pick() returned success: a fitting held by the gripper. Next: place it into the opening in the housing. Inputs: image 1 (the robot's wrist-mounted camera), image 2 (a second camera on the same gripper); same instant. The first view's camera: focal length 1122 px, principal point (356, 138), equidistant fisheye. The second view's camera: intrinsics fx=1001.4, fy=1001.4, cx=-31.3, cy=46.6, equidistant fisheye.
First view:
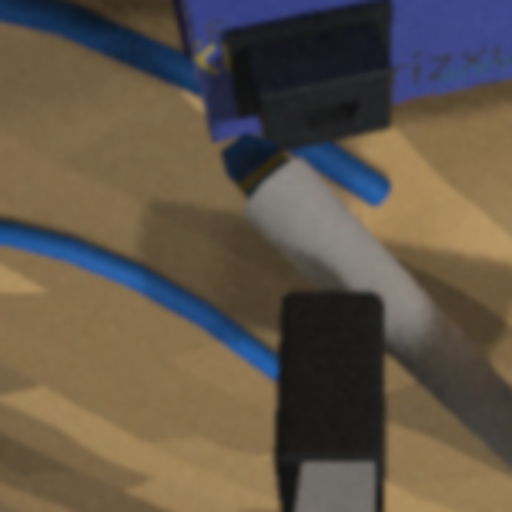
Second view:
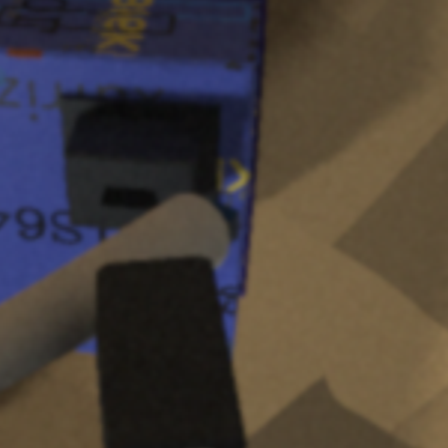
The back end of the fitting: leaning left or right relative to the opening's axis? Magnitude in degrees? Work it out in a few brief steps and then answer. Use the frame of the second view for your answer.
Tip at (228, 211)
30 mm back along its center line: (41, 324)
If it were straight, that would be at (196, 434)
The difference has a component of 175.7 px left
At about 11.53 px/mm, that's 175.7 / 11.53 = 15.2 mm
Its back end leans asin(15.2 / 30) = 30° that way, so its tip points right
Final answer: Left, 30°
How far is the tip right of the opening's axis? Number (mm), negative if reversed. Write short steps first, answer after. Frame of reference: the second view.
Tip at (228, 211), opening at (130, 198)
Gap along the axis ≈ 1.0 mm
Pushed straight in, it lands at (229, 205)
Its miss has a component of 98.8 px right
Scale that way ≈ 9.09 px/mm
Offset = 98.8 / 9.09 = 10.9 mm
Final answer: +10.9
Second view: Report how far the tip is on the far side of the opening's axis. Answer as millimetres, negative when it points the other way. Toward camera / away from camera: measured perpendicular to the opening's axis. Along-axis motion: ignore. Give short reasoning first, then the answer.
The second view: tip at (228, 211), opening at (130, 198)
The first view: tip at (232, 144), opening at (329, 115)
Let g be the gap along the axis, d the offset away from the second view's camera, and s the offset to the right in the second view
s ≈ 10.9 mm
In the second view it looks -1.0 mm out along the axis: 0.66 g + 0.75 d - 0.06 s = -1.0
In the first view it looks -0.2 mm out along the axis: 0.8 g - 0.58 d - 0.16 s = -0.2
Solving: g = 1.0 mm, d = -1.3 mm
Final answer: -1.3
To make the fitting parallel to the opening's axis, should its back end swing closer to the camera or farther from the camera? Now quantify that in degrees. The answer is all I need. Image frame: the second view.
Farther, 12°
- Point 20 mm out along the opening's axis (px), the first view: (379, 270)
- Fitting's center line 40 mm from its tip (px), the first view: (498, 416)
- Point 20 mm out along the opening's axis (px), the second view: (96, 330)
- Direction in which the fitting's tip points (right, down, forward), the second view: [0.72, -0.21, 0.66]
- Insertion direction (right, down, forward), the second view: [0.28, -0.52, 0.81]
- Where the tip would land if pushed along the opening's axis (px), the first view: (230, 137)
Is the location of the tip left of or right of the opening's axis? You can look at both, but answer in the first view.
Left
